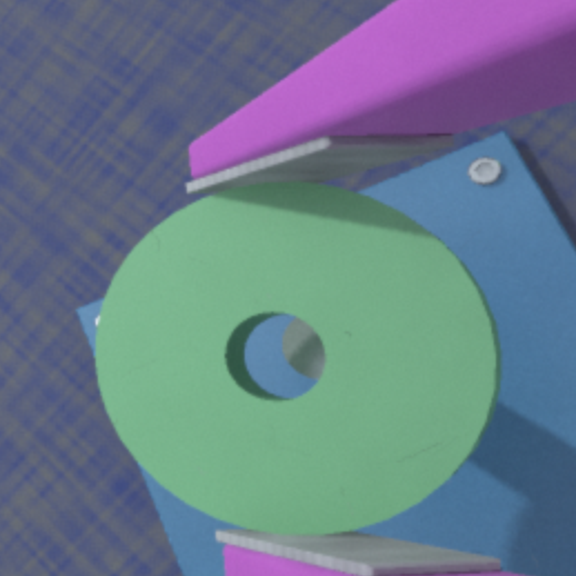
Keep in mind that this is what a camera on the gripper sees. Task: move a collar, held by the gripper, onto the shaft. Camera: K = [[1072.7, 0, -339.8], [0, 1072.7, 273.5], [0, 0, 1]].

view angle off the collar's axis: 11°
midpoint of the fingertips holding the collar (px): [253, 357]
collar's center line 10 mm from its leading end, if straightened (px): [274, 351]
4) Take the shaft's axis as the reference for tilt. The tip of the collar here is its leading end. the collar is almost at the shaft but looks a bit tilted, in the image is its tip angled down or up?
its tip is angled up.
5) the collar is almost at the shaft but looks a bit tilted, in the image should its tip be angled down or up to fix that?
its tip should be angled down.
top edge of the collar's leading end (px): [273, 192]
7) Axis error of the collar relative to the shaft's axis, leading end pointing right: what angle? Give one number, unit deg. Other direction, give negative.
0
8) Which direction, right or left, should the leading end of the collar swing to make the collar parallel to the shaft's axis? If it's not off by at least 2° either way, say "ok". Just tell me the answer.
ok
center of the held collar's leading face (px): [291, 356]
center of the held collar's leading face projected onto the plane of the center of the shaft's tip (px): [324, 365]
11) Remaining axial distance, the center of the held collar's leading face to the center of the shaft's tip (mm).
Unclear when looking along the axis: probably 18 to 39 mm. A look from the side would settle it.
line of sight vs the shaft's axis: 11°
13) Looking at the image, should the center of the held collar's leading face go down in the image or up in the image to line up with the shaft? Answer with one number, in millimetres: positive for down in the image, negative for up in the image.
-3.2
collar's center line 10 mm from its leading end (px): [274, 356]
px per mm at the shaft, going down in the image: 6.5
